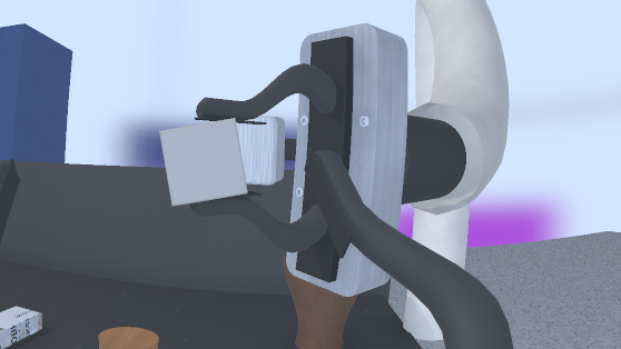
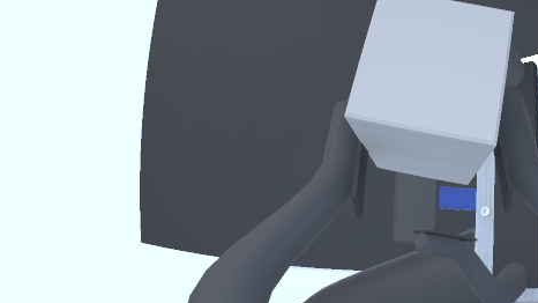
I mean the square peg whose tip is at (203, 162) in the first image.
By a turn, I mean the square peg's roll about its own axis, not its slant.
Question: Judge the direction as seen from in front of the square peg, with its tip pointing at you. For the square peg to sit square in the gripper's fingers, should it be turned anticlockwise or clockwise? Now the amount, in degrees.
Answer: 13° clockwise
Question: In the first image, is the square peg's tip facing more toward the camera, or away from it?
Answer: Toward
